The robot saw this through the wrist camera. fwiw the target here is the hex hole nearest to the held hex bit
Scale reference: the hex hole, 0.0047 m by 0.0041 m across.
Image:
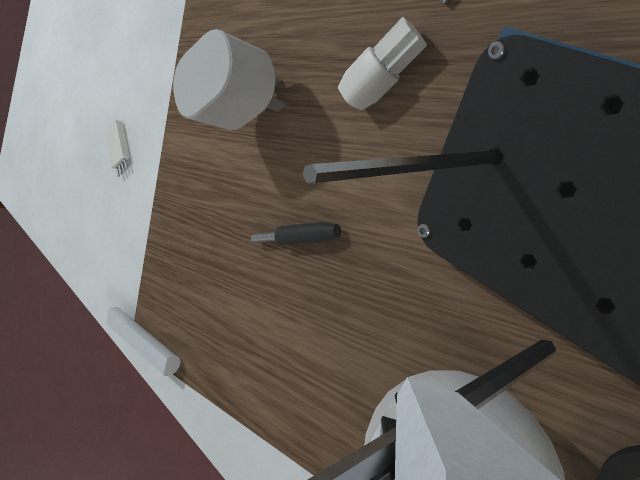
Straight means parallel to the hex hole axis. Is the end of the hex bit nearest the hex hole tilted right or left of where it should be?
left

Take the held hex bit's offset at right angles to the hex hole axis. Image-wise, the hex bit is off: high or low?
Low

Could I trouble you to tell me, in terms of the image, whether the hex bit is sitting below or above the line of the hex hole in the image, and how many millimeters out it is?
Below, 0.6 mm

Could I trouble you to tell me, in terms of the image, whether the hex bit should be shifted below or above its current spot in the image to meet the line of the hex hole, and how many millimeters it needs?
Above, 0.6 mm

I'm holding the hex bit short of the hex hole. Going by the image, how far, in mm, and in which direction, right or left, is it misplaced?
1.4 mm, left

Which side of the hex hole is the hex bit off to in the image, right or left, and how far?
Left, 1.4 mm

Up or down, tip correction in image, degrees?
Up 7°

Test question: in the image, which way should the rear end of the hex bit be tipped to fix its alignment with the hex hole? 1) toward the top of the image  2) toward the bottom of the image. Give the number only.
2
